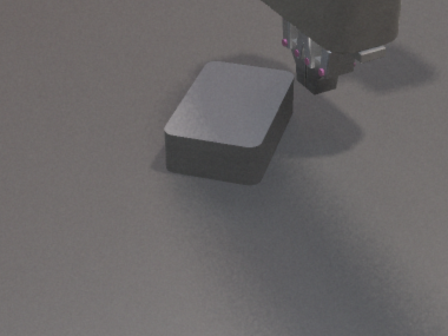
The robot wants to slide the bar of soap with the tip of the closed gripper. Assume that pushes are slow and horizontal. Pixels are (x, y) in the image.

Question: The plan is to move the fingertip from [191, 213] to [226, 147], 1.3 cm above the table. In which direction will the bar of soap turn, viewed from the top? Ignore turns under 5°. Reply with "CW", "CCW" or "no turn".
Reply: no turn
